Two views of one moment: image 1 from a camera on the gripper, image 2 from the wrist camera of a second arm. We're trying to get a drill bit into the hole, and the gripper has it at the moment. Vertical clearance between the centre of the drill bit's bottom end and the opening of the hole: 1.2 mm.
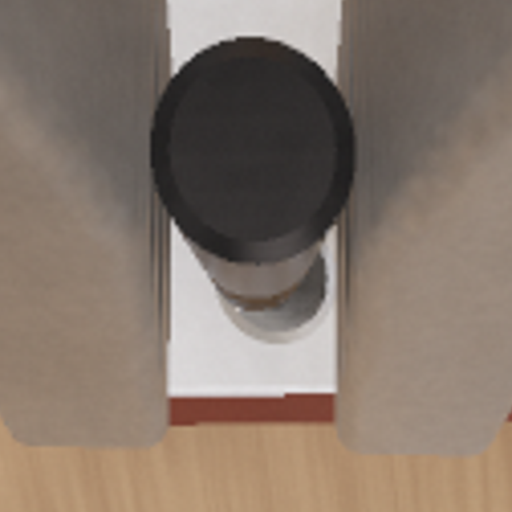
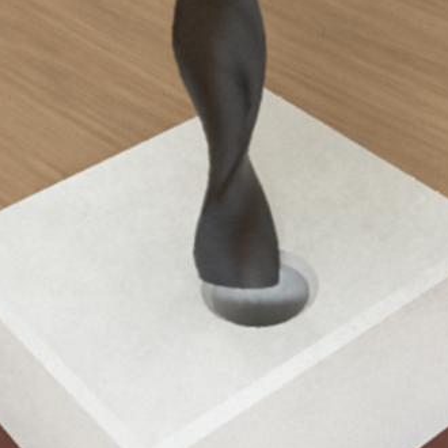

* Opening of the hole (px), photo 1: (275, 279)
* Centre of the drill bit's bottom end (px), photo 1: (256, 268)
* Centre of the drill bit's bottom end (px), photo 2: (238, 279)
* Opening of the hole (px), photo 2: (259, 286)
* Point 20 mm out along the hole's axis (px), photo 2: (249, 131)
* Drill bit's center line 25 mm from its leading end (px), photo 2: (219, 51)
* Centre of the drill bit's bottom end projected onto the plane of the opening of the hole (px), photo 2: (239, 287)
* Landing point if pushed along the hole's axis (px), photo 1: (257, 266)
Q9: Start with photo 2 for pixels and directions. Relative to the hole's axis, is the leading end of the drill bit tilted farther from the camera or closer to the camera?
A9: Closer
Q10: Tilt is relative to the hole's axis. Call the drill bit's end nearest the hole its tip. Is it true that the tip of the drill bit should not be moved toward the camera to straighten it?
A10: Yes
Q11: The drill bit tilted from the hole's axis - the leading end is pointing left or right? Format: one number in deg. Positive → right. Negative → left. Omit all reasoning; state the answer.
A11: 0
